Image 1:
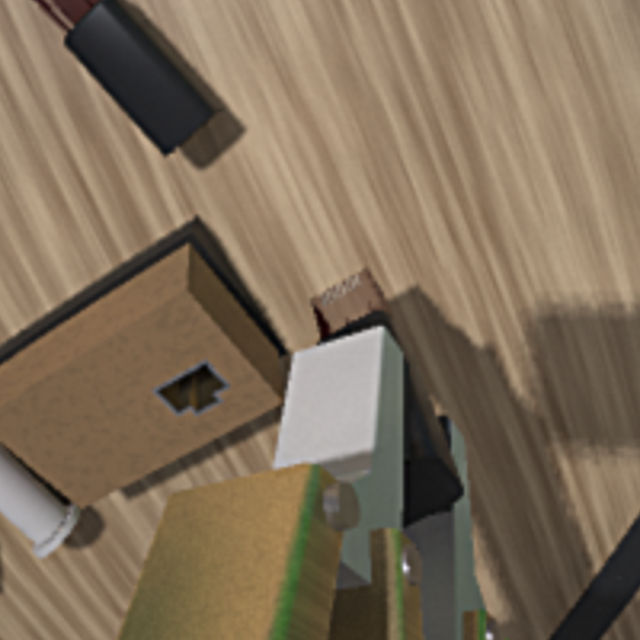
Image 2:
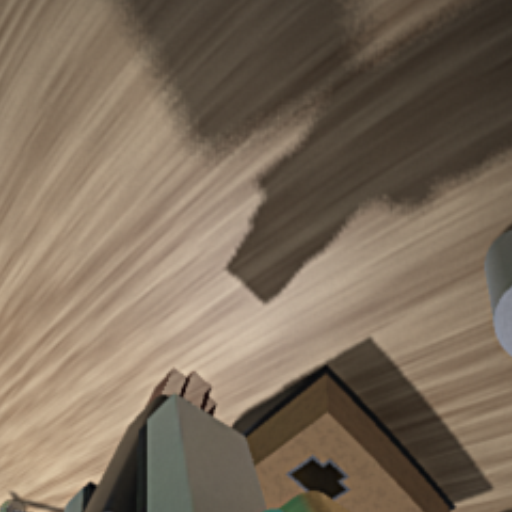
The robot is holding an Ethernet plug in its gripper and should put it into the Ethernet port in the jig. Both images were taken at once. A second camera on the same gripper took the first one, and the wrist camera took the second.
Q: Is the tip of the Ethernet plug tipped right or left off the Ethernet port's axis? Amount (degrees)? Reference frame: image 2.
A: 2° left

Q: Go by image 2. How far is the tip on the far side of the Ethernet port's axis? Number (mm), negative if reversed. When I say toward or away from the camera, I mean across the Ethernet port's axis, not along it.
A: -19.2

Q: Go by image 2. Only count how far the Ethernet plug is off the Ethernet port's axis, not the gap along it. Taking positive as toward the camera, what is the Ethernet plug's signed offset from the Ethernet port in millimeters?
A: +19.2 mm
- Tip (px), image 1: (347, 294)
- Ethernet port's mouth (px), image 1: (191, 388)
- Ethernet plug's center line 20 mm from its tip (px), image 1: (369, 367)
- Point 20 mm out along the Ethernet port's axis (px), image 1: (190, 460)
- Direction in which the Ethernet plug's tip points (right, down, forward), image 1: [-0.22, -0.61, 0.76]
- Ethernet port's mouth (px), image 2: (318, 482)
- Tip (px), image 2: (185, 394)
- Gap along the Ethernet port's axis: 3.1 mm
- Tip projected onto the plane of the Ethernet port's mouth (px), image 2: (189, 387)
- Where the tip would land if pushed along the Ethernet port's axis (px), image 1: (344, 285)
